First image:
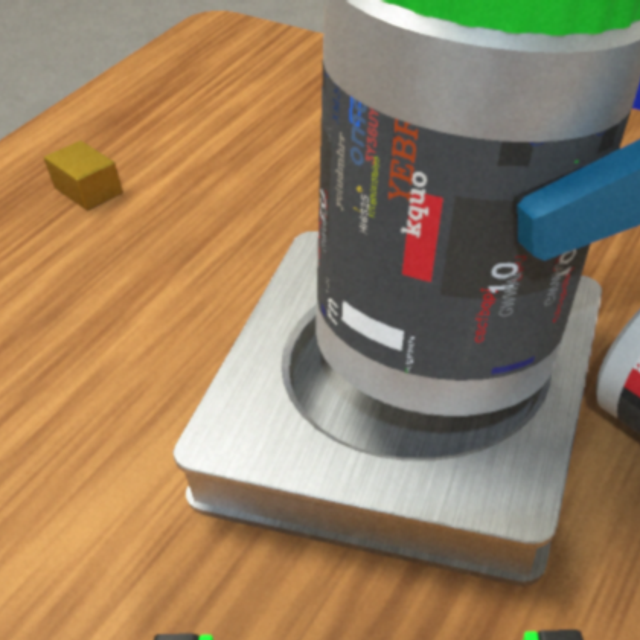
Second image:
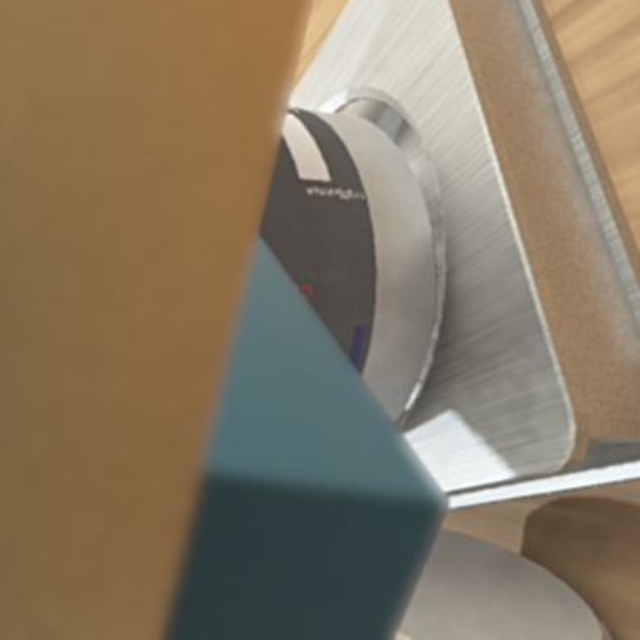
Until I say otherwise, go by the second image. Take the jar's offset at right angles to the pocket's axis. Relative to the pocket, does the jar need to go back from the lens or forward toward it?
Back from the lens, 5 mm.
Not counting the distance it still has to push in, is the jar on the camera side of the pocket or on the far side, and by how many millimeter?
On the camera side, 5 mm.
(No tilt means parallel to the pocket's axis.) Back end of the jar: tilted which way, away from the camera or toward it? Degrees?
Toward the camera, 7.3°
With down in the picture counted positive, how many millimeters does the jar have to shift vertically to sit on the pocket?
-2 mm
